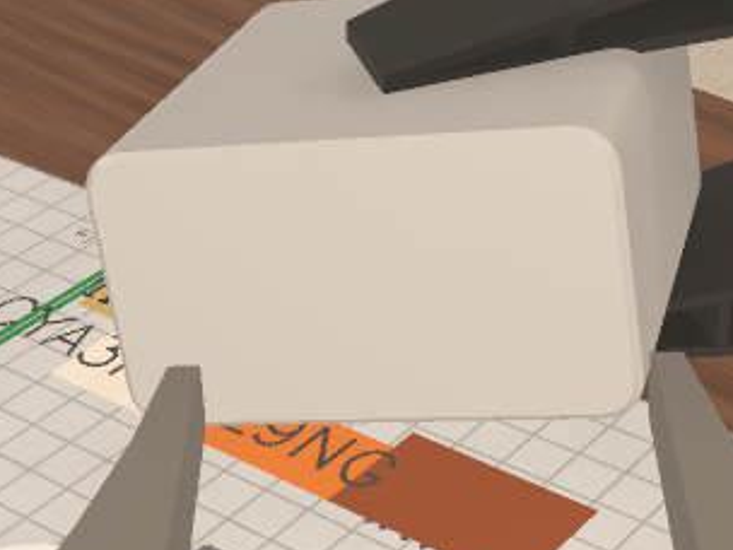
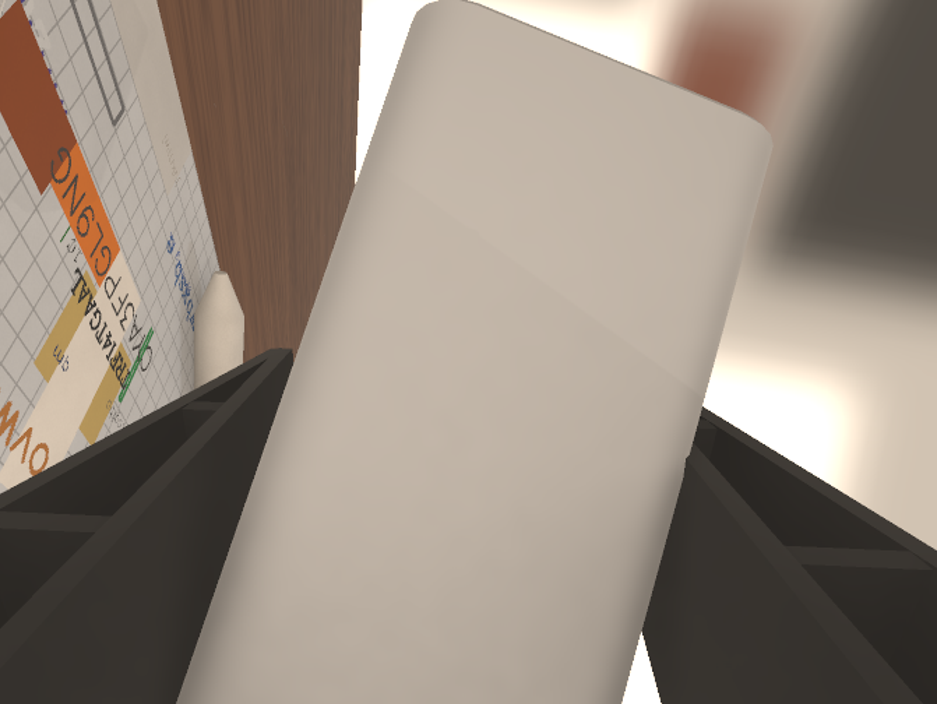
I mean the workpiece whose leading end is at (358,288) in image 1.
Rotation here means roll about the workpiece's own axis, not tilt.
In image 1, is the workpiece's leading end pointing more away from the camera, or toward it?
Toward
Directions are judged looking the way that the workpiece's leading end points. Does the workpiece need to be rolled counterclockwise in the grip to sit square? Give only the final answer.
Yes
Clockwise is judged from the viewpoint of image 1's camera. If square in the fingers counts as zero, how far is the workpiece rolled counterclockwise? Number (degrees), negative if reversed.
10
